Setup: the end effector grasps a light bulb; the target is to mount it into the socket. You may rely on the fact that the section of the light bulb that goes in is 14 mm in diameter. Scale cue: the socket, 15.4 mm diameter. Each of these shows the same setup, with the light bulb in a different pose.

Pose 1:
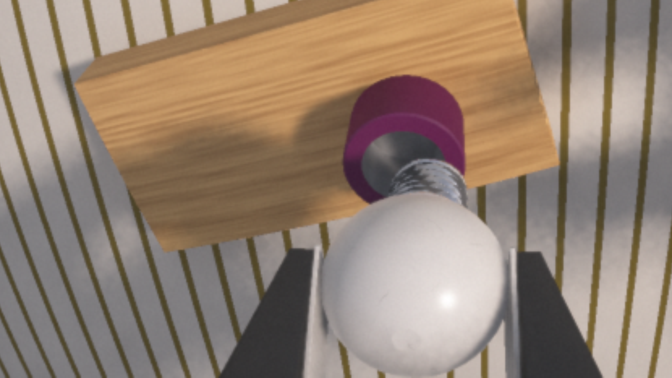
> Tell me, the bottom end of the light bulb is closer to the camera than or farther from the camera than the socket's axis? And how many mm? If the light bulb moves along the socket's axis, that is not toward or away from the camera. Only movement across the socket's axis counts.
0.5 mm farther
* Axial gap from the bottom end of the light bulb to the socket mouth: 6.8 mm

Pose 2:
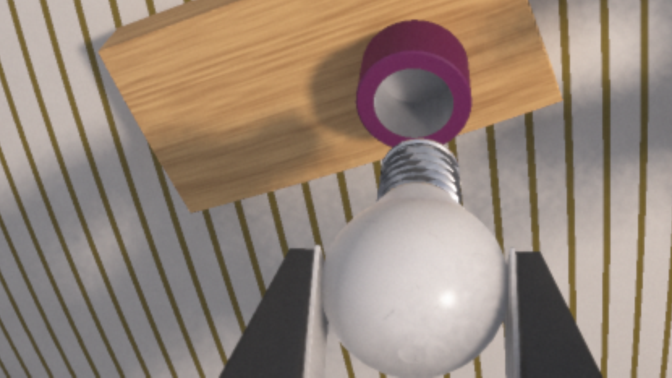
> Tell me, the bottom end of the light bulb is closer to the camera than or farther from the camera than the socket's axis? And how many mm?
2.3 mm farther
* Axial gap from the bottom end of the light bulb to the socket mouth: 19.3 mm

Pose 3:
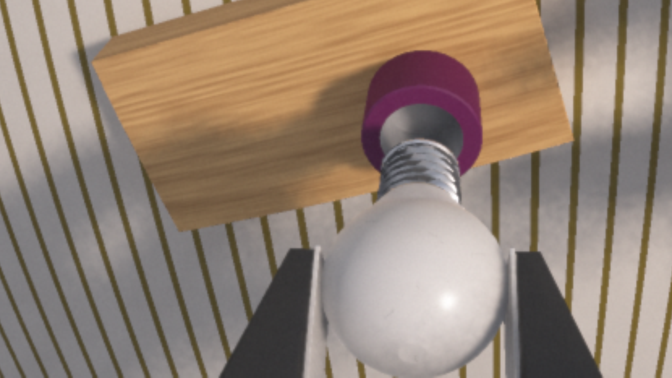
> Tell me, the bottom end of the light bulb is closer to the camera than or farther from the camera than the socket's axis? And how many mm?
0.0 mm
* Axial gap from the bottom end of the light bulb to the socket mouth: 10.0 mm

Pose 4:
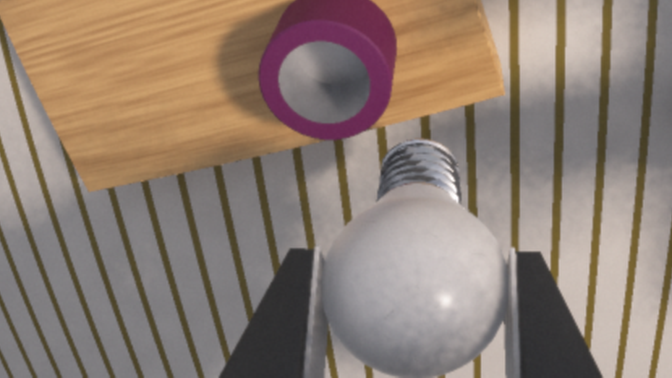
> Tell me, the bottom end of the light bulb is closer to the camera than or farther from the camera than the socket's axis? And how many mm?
13.8 mm farther
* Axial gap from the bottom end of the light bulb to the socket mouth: 0.2 mm

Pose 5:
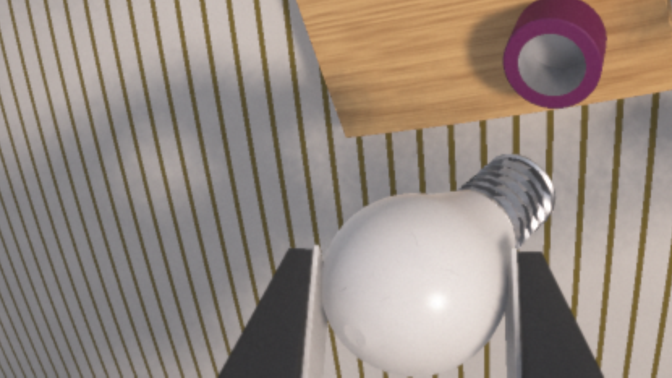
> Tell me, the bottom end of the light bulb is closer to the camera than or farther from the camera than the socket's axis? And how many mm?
1.3 mm closer
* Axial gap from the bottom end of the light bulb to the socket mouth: 49.8 mm
